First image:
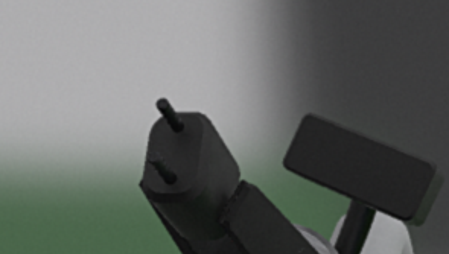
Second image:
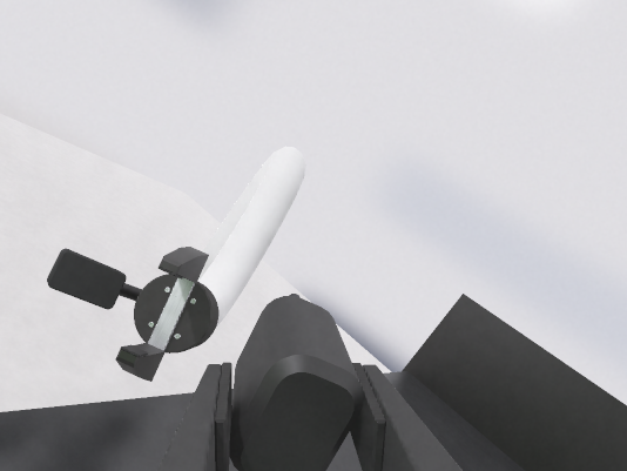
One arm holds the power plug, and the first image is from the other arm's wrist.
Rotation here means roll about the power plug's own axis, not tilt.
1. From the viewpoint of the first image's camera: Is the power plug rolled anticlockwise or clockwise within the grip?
Anticlockwise
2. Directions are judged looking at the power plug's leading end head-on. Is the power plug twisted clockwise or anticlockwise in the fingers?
Anticlockwise
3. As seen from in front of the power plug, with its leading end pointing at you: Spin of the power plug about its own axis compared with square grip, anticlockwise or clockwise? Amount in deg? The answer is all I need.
Anticlockwise, 25 degrees
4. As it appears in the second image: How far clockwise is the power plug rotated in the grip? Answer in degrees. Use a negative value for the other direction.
+25
